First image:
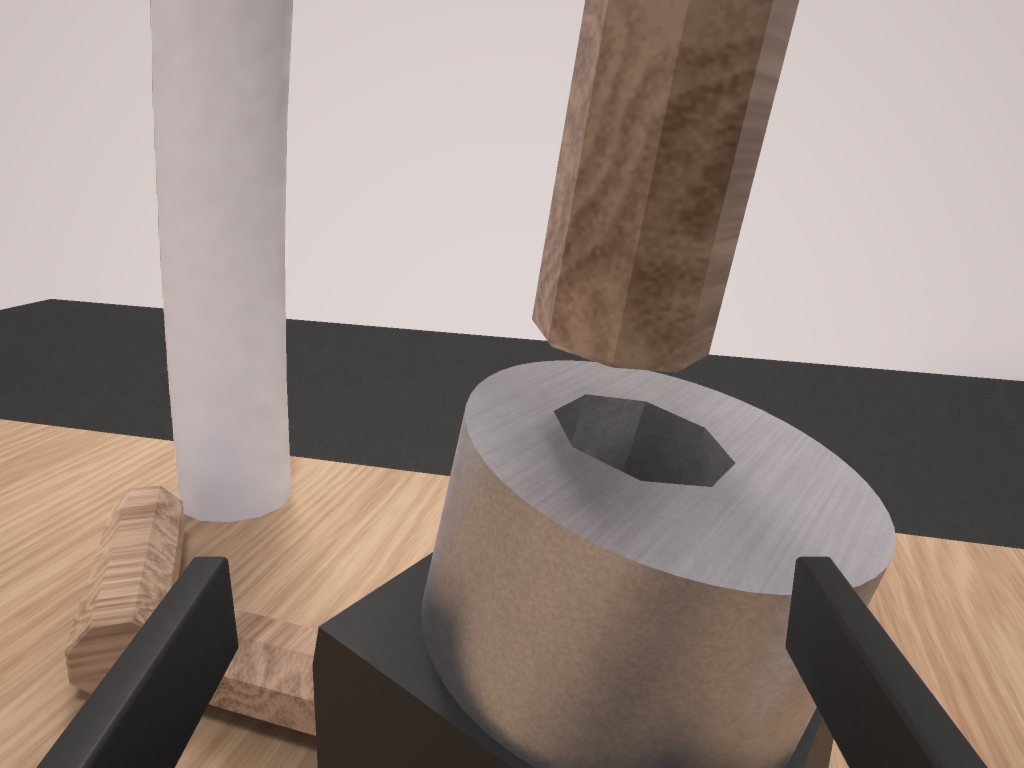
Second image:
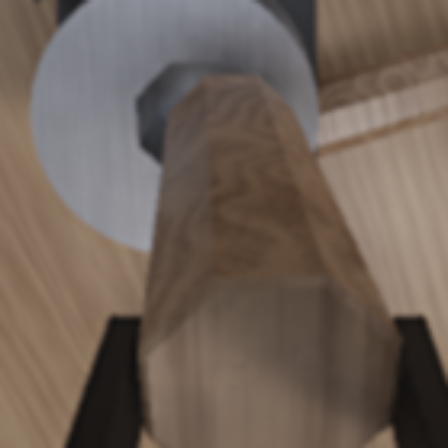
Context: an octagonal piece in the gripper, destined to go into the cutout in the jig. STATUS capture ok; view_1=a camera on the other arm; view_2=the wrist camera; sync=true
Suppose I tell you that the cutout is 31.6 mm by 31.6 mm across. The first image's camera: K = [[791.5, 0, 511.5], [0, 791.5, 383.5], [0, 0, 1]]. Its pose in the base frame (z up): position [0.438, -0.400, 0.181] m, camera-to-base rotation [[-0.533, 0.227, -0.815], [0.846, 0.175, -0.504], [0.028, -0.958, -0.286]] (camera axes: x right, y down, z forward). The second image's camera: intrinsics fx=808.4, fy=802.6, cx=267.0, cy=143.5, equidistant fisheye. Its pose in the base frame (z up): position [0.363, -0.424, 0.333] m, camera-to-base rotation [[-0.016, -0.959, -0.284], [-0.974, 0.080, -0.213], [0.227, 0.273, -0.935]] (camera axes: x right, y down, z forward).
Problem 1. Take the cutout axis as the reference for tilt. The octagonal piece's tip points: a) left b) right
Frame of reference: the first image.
b
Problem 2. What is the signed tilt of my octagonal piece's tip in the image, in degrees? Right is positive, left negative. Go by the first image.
5°
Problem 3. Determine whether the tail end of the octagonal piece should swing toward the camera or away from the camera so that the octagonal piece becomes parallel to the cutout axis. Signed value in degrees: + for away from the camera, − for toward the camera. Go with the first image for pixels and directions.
-1
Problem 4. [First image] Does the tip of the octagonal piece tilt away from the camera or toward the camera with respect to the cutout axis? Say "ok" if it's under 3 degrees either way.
ok
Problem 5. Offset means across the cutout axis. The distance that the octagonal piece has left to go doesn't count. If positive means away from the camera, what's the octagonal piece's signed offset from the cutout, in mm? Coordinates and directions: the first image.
+2.5 mm
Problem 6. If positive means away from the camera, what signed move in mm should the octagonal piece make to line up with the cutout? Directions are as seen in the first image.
-2.5 mm
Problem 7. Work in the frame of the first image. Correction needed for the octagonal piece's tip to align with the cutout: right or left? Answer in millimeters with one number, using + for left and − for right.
-9.5
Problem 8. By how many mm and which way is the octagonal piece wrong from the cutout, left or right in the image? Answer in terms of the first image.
9.5 mm left
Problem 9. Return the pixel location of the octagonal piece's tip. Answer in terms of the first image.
(617, 341)
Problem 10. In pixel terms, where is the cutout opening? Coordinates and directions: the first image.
(643, 436)
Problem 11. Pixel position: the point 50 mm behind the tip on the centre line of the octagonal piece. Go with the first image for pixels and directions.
(680, 42)
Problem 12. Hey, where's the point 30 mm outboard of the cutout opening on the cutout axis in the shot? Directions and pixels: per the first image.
(694, 281)
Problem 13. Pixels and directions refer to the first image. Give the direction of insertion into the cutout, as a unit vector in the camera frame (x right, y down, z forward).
[-0.22, 0.89, 0.39]
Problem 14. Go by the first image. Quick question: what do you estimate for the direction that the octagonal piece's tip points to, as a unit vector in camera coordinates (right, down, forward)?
[-0.15, 0.92, 0.36]
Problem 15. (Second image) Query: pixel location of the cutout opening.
(196, 121)
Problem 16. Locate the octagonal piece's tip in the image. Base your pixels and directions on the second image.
(231, 134)
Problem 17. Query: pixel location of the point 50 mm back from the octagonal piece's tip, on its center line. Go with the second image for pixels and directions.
(242, 207)
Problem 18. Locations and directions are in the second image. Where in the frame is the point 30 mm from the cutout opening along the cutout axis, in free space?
(185, 155)
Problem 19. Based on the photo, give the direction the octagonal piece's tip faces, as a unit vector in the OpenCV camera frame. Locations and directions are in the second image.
[-0.08, -0.28, 0.96]
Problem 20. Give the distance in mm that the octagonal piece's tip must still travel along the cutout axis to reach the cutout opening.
15.2 mm
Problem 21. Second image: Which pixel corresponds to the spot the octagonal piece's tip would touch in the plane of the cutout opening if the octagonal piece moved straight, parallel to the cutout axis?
(233, 118)
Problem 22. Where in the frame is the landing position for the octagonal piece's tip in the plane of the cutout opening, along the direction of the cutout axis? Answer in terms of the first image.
(595, 415)
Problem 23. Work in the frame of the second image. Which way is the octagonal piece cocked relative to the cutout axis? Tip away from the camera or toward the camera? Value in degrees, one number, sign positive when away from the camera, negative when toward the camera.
1
